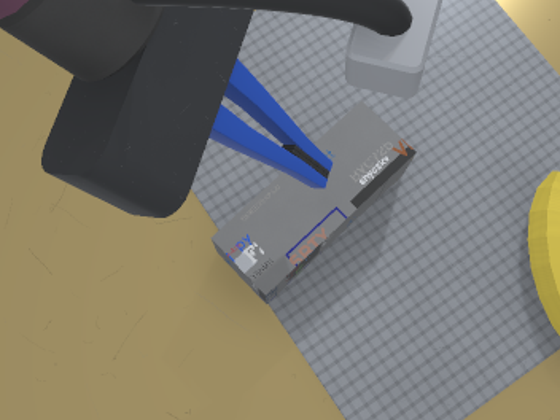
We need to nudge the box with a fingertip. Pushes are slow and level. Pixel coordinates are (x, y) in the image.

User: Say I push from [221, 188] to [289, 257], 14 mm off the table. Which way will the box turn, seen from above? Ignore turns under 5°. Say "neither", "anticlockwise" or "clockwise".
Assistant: anticlockwise
